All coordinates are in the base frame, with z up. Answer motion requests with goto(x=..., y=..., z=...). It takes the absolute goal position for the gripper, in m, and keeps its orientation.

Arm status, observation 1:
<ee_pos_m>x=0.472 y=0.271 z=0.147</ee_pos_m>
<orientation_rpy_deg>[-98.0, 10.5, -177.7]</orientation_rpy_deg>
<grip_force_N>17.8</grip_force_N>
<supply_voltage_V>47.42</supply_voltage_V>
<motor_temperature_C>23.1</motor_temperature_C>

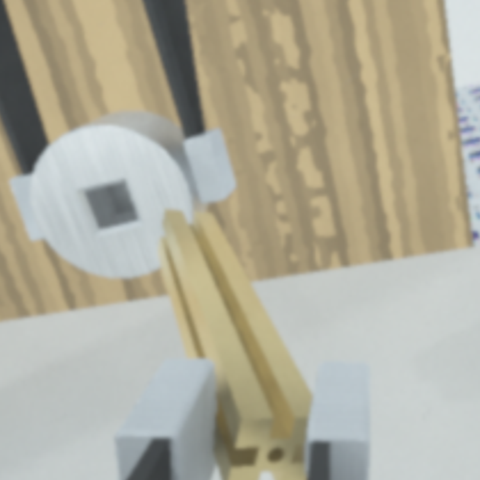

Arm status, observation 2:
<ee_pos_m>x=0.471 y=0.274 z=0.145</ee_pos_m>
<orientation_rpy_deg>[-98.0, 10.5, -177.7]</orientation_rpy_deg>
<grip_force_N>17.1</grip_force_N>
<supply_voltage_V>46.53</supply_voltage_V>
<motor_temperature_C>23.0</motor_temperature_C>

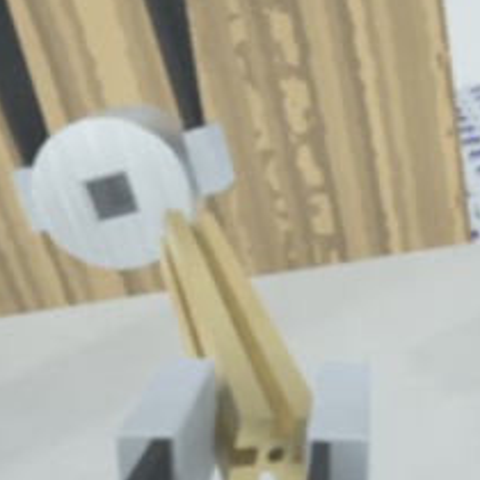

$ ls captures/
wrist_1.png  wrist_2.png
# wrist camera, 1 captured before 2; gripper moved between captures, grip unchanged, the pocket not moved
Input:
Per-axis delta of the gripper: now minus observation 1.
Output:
x=-0.001 y=0.003 z=-0.002
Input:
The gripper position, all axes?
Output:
x=0.471 y=0.274 z=0.145
